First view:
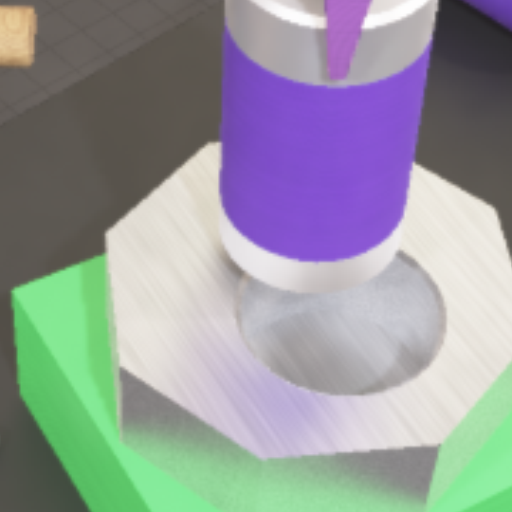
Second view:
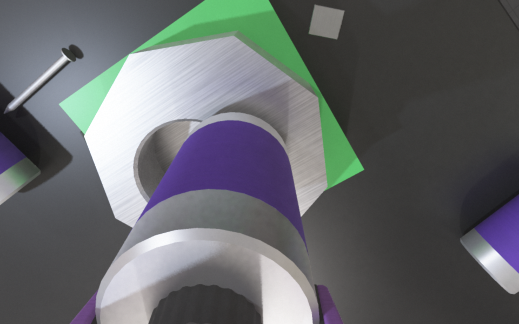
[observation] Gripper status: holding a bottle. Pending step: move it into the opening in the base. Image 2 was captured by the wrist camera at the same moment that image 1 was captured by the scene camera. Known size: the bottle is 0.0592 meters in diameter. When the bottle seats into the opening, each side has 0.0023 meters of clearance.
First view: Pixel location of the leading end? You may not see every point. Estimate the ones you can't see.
[309, 226]
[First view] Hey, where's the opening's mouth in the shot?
[341, 310]
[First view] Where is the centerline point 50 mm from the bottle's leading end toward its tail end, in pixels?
[320, 116]
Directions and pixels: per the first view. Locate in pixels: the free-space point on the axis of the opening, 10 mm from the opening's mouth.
[344, 290]
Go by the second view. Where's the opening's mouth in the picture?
[191, 174]
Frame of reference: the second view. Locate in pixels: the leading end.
[235, 164]
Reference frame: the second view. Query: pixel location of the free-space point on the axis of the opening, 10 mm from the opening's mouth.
[188, 182]
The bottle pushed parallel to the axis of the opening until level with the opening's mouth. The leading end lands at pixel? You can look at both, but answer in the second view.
[236, 157]
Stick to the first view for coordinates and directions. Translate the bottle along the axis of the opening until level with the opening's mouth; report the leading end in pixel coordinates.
[307, 246]
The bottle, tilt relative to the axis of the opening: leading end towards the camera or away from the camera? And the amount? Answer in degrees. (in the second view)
away, 1°
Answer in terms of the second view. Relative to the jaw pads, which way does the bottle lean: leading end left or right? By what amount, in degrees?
0°
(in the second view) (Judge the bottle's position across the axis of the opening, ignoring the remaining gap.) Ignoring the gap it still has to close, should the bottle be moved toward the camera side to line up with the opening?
No
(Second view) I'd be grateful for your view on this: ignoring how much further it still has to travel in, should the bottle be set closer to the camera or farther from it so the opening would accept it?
farther
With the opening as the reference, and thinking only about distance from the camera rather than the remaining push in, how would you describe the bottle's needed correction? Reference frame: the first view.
Closer to the camera
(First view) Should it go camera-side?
Yes.
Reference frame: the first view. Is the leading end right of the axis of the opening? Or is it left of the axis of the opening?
left
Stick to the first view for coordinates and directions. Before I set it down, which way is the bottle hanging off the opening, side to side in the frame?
Left
